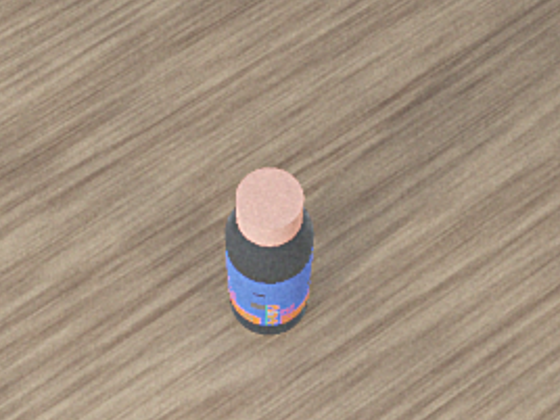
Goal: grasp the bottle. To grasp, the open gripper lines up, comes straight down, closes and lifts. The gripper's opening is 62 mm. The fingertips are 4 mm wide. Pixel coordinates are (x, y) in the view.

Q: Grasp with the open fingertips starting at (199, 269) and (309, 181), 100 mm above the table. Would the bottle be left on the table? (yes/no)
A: no
